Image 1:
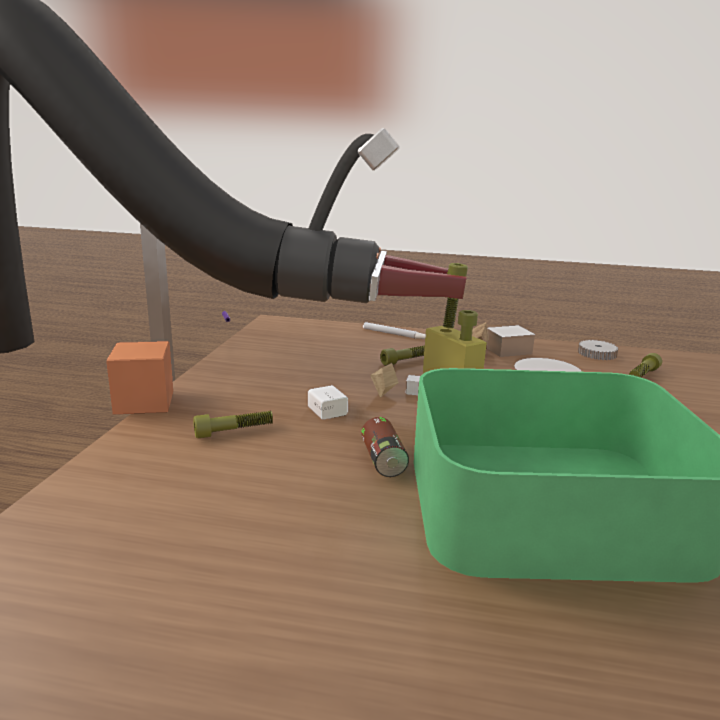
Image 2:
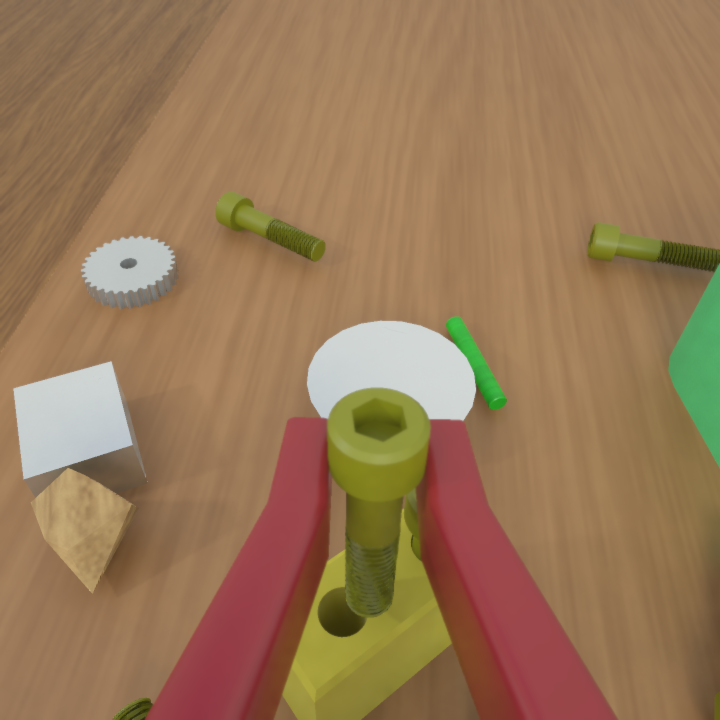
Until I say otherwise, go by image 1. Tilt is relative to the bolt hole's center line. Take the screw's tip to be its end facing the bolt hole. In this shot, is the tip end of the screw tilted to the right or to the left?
It's tilted to the left.
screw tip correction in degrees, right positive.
5
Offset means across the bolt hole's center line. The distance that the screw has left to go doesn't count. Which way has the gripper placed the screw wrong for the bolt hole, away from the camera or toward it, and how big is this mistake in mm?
Toward the camera, 6.2 mm.
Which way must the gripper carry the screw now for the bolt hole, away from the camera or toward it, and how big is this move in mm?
Away from the camera, 6.2 mm.
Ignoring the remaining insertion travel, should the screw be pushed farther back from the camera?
Yes.
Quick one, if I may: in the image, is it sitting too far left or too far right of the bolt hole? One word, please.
right
